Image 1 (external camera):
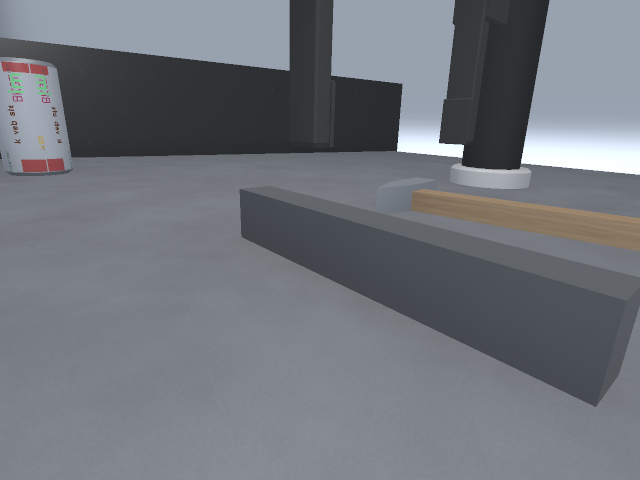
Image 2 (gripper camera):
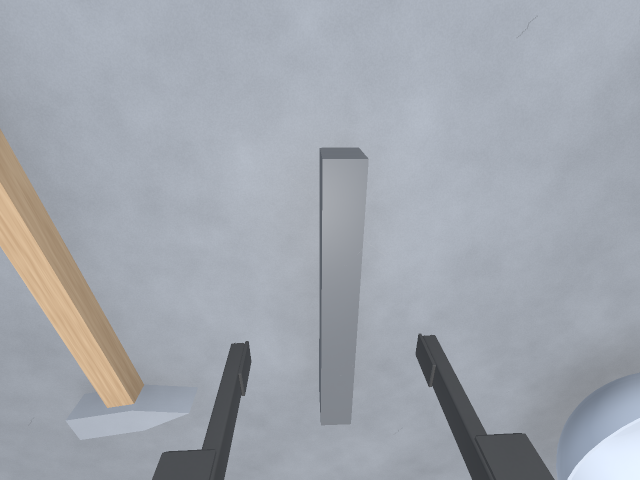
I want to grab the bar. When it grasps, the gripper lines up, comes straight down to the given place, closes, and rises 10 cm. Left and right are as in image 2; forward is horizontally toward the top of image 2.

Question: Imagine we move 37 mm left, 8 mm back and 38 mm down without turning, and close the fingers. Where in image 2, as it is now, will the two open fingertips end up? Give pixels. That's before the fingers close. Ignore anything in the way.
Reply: (195, 314) and (329, 308)

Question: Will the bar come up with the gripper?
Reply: No
